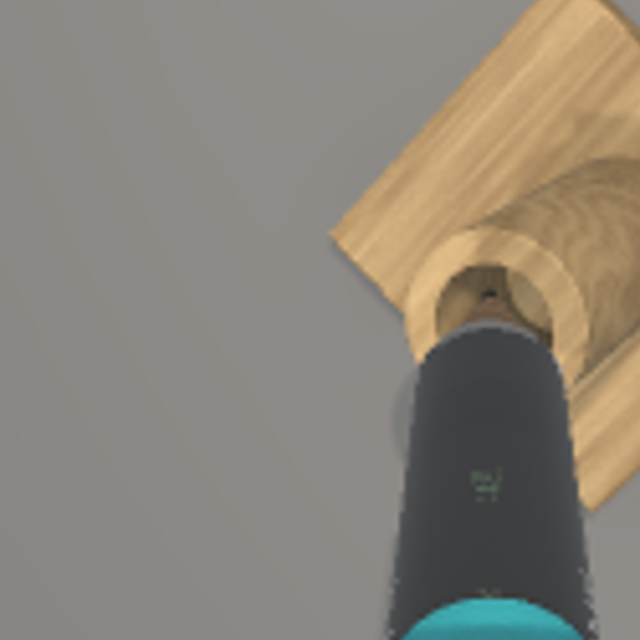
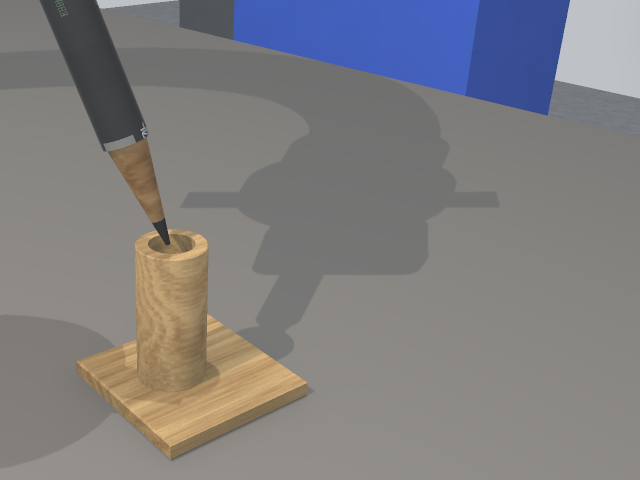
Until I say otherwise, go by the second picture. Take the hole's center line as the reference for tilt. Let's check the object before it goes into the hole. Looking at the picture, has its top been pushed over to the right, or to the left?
Left
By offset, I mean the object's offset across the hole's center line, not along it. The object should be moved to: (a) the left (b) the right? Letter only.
b
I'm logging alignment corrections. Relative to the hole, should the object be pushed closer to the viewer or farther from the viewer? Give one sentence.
It should be pushed farther from the viewer.
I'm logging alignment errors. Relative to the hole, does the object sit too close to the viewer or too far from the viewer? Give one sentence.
It sits too close to the viewer.
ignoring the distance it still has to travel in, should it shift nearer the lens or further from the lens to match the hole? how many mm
further from the lens, 4 mm
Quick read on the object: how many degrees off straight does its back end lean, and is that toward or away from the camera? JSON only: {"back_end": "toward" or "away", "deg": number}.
{"back_end": "away", "deg": 6}
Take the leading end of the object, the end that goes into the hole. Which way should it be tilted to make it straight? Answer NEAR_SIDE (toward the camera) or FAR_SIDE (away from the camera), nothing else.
FAR_SIDE
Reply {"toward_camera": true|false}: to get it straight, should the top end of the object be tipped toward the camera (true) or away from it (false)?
{"toward_camera": true}
